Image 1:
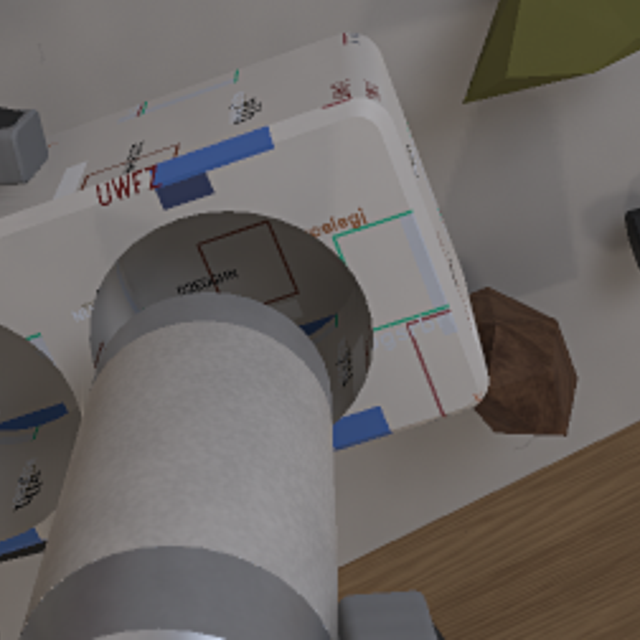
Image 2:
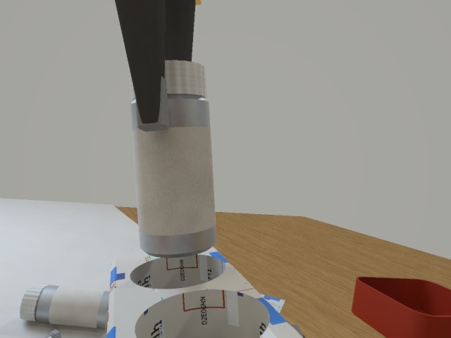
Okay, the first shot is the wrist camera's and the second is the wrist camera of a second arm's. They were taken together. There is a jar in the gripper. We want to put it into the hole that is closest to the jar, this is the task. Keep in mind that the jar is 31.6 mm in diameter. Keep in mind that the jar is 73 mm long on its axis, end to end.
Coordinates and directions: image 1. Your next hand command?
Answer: It's lined up and straight, so guide it straight in.
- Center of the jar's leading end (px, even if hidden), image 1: [213, 389]
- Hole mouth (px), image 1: [231, 340]
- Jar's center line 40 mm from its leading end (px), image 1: [185, 611]
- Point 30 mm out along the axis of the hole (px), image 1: [217, 475]
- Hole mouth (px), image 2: [178, 269]
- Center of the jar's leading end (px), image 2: [179, 247]
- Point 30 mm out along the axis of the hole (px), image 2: [174, 199]
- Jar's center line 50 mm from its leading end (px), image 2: [171, 127]
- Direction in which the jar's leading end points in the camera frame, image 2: [0.05, 1.00, 0.07]
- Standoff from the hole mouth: 10.2 mm
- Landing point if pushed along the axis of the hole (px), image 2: [180, 270]
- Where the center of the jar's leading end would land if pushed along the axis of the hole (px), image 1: [218, 348]
